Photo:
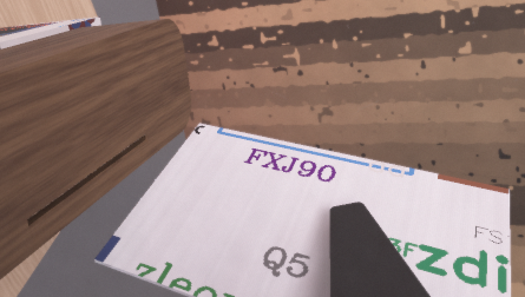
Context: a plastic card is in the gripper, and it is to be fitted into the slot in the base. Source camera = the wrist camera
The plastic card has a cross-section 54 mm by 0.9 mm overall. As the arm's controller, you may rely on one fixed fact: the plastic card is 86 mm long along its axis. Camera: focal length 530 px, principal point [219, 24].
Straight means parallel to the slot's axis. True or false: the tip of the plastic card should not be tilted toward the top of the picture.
True

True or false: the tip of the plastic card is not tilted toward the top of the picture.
False

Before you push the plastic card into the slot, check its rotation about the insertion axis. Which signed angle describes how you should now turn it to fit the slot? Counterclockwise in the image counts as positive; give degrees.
-17°

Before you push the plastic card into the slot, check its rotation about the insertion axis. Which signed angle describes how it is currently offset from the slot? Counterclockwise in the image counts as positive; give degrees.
+17°

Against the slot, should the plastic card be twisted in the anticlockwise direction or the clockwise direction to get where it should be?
clockwise

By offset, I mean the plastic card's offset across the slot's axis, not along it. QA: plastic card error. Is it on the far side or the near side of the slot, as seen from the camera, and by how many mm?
Far side, 7 mm

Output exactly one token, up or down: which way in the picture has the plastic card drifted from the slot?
down

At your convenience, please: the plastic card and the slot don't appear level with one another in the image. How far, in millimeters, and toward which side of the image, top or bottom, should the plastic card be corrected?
Toward the top, 2 mm
